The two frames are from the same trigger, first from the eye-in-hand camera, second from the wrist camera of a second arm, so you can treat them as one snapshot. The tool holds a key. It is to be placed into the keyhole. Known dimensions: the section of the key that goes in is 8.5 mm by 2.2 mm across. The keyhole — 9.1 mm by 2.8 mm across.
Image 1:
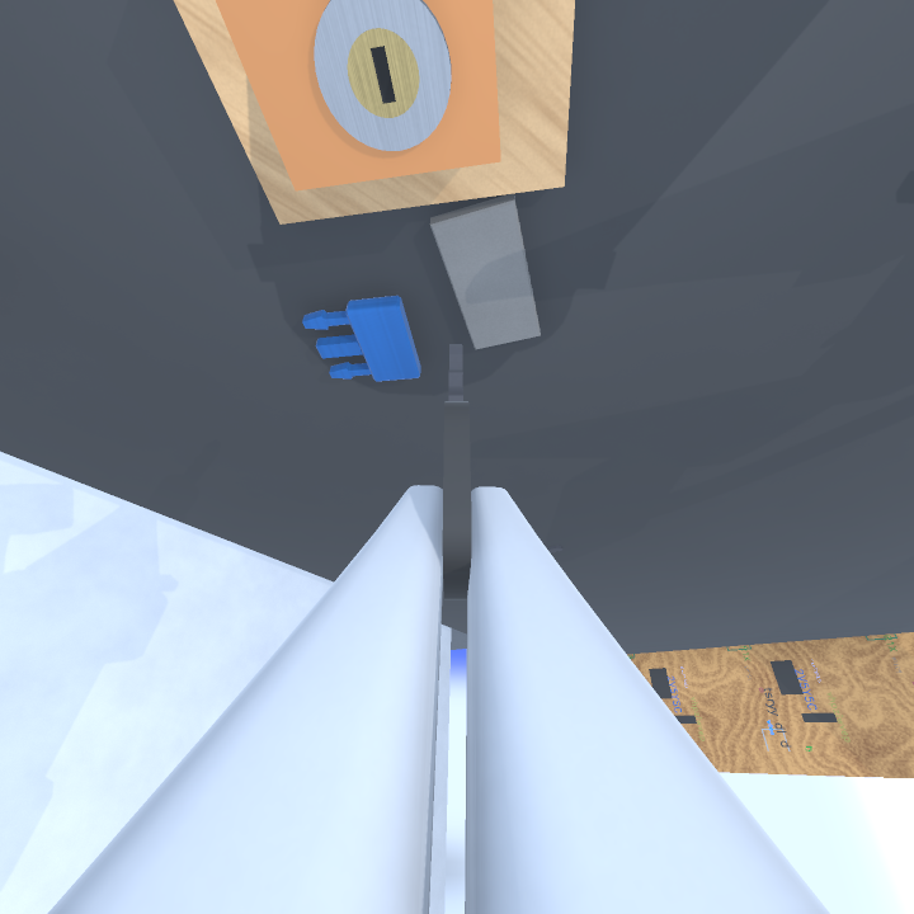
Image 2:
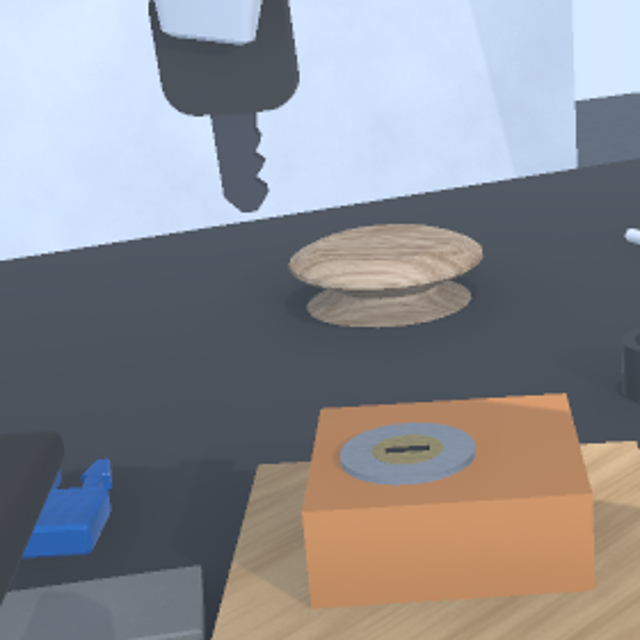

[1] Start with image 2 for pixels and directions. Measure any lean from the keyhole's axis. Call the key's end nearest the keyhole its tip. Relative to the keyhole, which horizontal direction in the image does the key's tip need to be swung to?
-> Left
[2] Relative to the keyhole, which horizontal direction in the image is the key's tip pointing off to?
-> Right
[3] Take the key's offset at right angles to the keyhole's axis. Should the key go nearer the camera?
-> No
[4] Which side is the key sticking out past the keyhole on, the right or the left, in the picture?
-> left
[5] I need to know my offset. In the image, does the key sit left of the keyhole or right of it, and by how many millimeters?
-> Left of it, 25.5 mm
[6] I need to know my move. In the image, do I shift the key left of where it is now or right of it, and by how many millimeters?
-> Right of it, 25.5 mm
